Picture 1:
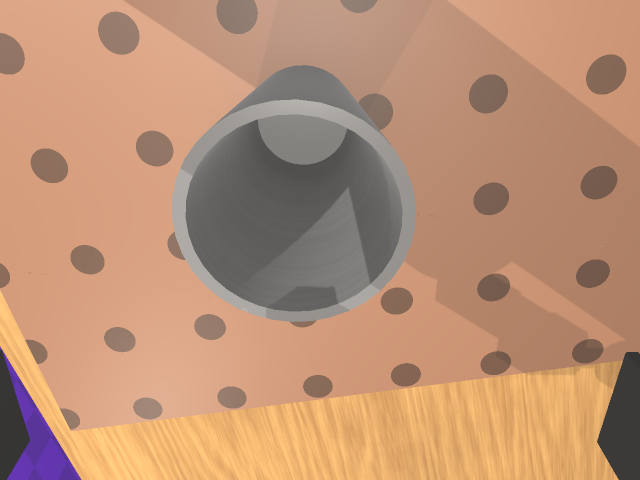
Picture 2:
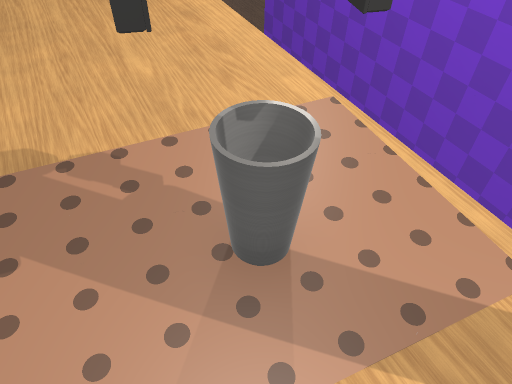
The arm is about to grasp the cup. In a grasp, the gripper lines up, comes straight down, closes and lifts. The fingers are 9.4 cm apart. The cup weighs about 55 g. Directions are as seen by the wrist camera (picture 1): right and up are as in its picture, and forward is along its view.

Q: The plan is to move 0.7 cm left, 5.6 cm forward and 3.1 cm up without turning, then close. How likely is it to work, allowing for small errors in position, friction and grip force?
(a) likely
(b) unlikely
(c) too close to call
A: c

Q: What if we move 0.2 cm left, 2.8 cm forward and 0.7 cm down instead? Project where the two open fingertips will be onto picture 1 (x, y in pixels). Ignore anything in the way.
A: [82, 393] and [532, 395]
